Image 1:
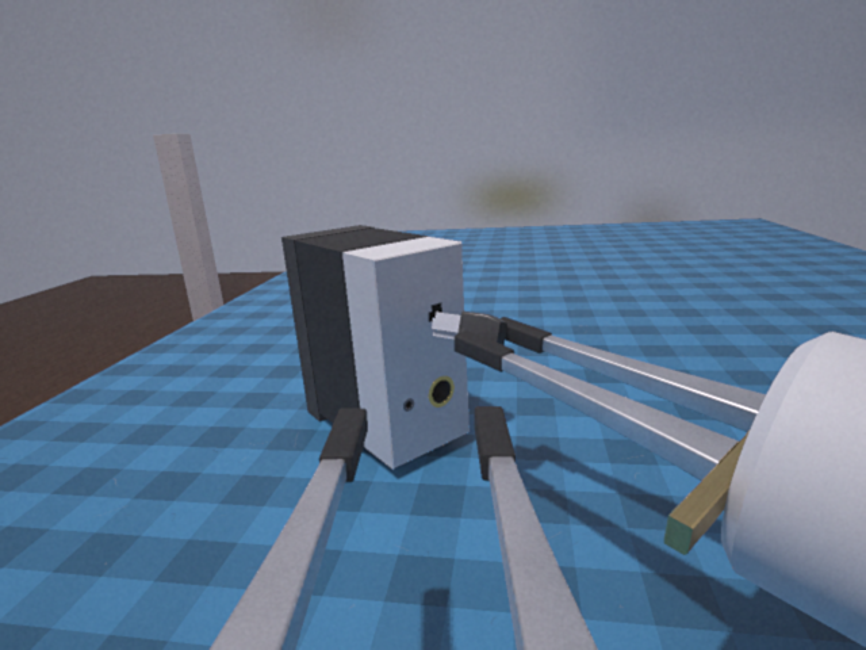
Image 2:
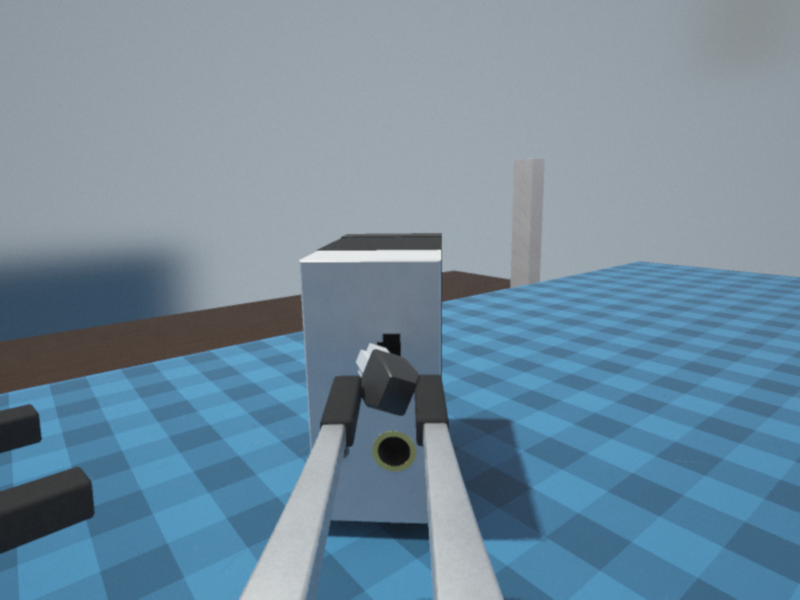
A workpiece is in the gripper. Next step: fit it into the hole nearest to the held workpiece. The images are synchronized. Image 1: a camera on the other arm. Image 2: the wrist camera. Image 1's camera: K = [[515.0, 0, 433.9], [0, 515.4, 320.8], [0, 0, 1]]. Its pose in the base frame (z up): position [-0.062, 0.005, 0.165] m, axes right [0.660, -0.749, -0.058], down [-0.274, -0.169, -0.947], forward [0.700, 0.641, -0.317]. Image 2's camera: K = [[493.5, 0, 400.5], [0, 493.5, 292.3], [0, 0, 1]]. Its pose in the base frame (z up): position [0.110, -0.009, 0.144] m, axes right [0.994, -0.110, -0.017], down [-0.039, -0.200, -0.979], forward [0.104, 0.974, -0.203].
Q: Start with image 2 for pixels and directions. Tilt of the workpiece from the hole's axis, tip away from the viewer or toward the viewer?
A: away
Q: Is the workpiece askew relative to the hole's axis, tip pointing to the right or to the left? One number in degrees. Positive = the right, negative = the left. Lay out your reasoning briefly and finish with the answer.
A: Tip at (371, 359)
30 mm back along its center line: (393, 390)
If it were straight, that would be at (359, 392)
The difference has a component of 32.0 px to the right
At about 3.19 px/mm, that's 32.0 / 3.19 = 10.0 mm
Its rear end leans asin(10.0 / 30) = 19° that way, so its tip points to the left
So: -19
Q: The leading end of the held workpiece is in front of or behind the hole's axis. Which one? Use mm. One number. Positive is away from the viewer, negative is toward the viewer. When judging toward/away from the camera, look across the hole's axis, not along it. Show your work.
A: Image 2: tip at (371, 359), hole at (391, 348)
Image 1: tip at (437, 324), hole at (437, 314)
Let g be the gap along the axis, d the offset away from image 2's camera, and s the offset to the right in image 2
s ≈ -5.8 mm
In image 2 it looks 6.1 mm out along the axis: 0.33 g + 0.94 d + 0.04 s = 6.1
In image 1 it looks 1.8 mm out along the axis: 0.65 g + 0.11 d + 0.75 s = 1.8
Solving: g = 8.8 mm, d = 3.6 mm
So: +3.6
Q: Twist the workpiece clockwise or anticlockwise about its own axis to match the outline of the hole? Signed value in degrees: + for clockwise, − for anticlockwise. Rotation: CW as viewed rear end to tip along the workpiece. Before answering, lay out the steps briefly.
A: Across its tip, its midline runs from (366, 374) to (377, 345)
Matched to the hole, that would run from (372, 374) to (371, 344)
So it's rolled about 24° clockwise
So: -24
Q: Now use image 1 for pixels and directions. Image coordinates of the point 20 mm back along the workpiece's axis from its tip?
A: (473, 329)
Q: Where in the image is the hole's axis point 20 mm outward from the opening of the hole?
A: (462, 323)
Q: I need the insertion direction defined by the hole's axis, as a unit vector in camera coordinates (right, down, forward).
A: [-0.61, -0.22, 0.76]
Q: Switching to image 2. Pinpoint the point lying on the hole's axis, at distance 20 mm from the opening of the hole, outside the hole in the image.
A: (386, 366)
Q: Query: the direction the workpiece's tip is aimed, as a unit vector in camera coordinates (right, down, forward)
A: [-0.28, -0.19, 0.94]
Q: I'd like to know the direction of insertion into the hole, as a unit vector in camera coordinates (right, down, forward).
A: [0.08, -0.20, 0.98]
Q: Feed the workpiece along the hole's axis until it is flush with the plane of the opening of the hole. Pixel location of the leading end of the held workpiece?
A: (374, 352)
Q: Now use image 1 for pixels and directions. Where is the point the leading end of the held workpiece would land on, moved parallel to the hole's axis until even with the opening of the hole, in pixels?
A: (427, 320)
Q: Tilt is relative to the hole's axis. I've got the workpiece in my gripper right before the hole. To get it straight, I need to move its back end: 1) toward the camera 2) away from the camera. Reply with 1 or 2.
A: 1
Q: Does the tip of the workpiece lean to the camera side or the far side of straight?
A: It leans to the camera side, by 18°.
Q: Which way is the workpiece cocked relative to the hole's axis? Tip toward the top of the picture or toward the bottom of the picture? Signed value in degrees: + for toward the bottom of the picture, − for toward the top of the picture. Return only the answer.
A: +9
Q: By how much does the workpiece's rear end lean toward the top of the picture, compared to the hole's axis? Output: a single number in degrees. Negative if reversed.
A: +9
